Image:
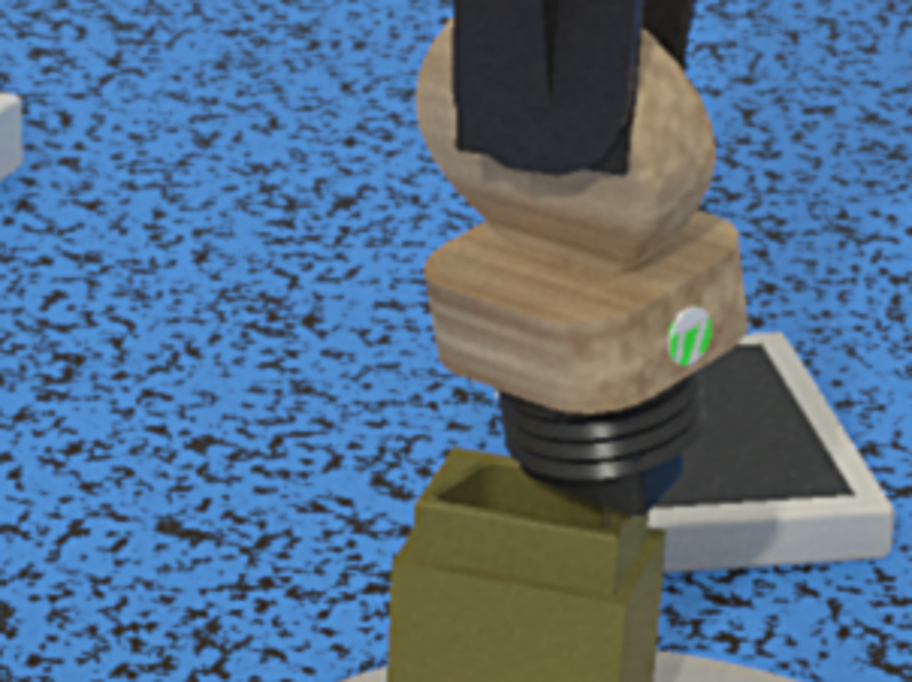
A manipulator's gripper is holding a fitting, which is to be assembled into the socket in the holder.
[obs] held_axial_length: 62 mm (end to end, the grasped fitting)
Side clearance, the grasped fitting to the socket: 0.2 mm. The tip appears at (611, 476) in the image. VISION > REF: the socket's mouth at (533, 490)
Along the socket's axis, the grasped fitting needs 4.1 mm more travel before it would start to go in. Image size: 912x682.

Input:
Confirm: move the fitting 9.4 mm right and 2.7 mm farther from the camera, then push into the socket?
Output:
Not yet. That move goes the wrong way. Tilt the fitting's upper end 11° right, pivoting on its tip. Twist it 29° counterclockwise, as seen from its upper end. Move the fitting 9.4 mm left and 2.7 mm farther from the camera. Then guide it straight in.
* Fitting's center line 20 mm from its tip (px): (590, 330)
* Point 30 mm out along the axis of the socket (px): (547, 267)
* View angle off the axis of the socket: 62°
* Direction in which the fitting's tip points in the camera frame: [0.19, 0.81, 0.55]
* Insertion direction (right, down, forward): [-0.01, 0.83, 0.56]
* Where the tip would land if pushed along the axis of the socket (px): (609, 505)
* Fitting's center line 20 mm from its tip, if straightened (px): (622, 326)
